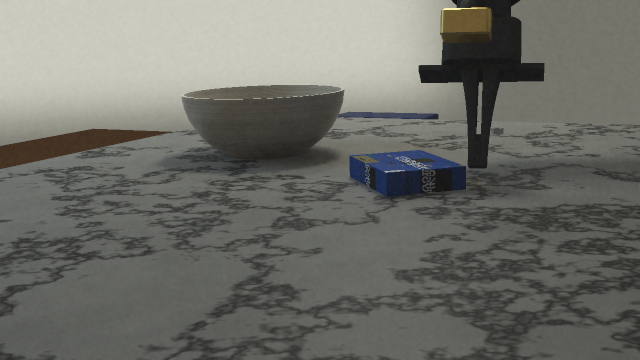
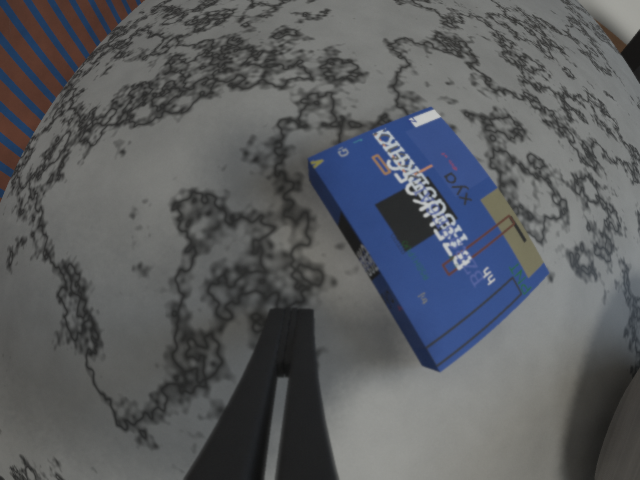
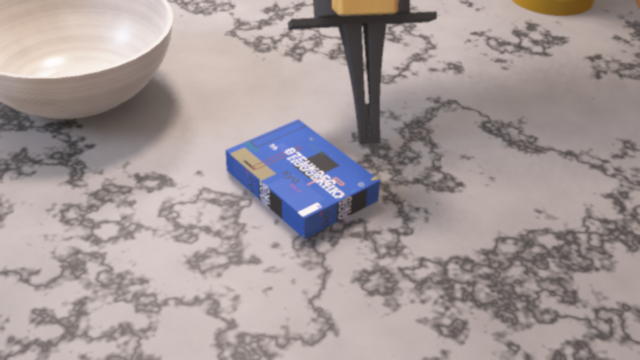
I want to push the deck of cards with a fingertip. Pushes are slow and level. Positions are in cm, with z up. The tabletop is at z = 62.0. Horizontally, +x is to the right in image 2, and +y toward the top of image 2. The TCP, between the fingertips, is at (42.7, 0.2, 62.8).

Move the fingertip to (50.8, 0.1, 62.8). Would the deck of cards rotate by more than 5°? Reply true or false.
true

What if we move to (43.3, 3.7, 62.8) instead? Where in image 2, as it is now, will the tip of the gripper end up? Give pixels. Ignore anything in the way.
(308, 228)
